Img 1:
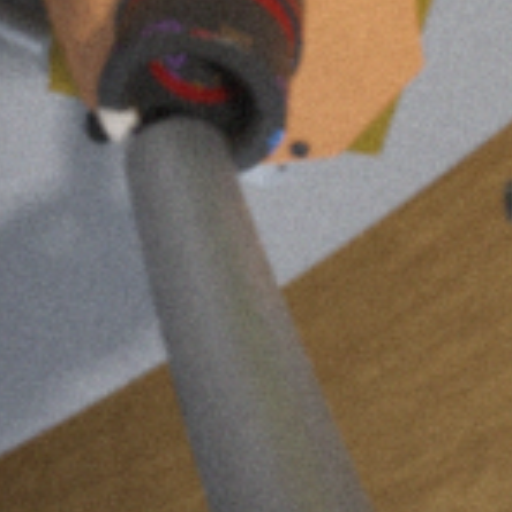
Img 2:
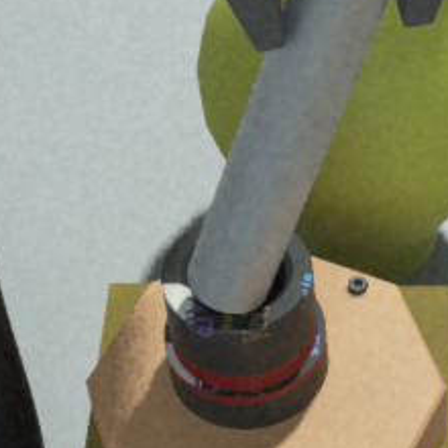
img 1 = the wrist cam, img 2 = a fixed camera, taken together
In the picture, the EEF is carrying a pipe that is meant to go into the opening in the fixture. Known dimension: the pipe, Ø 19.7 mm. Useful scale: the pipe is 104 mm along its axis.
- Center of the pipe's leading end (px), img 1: [175, 159]
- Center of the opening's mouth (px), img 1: [190, 111]
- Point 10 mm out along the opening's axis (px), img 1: [182, 146]
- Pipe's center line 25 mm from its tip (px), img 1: [203, 254]
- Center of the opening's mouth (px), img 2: [236, 271]
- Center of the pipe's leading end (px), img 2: [227, 281]
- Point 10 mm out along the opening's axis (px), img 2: [232, 244]
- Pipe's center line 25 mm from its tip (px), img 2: [254, 211]
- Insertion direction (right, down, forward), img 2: [0.09, 0.62, 0.78]
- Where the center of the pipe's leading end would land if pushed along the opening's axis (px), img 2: [229, 296]
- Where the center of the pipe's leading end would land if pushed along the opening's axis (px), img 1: [180, 139]
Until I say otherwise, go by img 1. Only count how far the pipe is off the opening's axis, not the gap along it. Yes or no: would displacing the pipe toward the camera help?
Yes
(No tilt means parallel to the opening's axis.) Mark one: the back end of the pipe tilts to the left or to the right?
right
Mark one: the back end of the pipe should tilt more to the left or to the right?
left
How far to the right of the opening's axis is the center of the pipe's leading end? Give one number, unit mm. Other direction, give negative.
-0.6
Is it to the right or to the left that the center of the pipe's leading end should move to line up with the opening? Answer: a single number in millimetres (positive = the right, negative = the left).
0.6
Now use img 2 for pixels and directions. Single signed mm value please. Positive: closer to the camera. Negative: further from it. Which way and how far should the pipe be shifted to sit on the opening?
-7.3
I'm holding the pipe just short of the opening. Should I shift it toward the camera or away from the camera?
I should shift it away from the camera.
